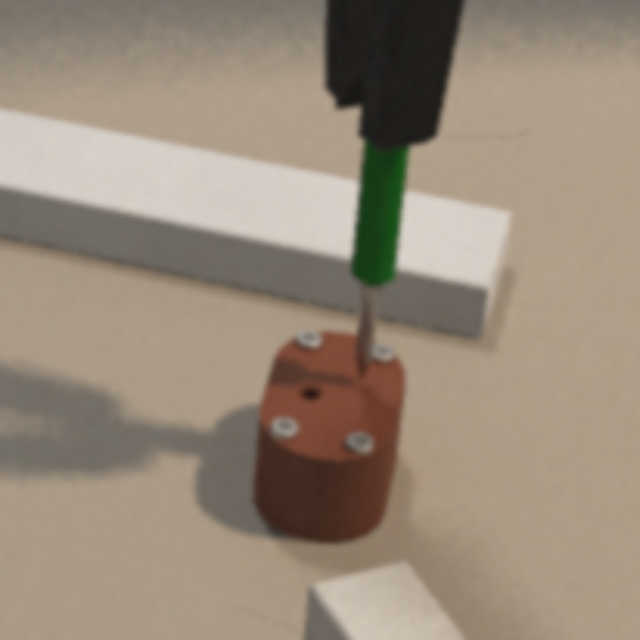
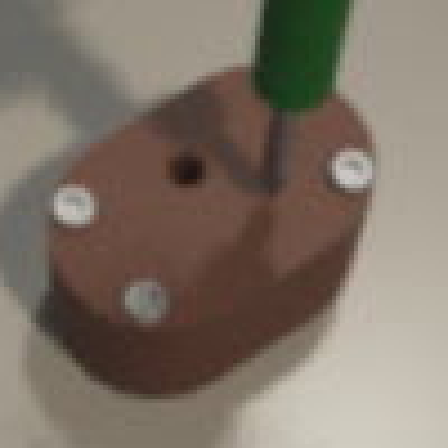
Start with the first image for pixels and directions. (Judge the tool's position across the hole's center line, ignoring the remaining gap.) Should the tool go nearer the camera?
Yes
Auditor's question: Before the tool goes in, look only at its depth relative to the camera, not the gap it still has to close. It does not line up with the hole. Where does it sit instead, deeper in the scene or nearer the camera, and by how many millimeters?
Deeper in the scene, 4.3 mm
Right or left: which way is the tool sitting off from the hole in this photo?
right
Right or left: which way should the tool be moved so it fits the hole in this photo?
left
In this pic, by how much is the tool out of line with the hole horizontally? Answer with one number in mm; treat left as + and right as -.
-9.0 mm
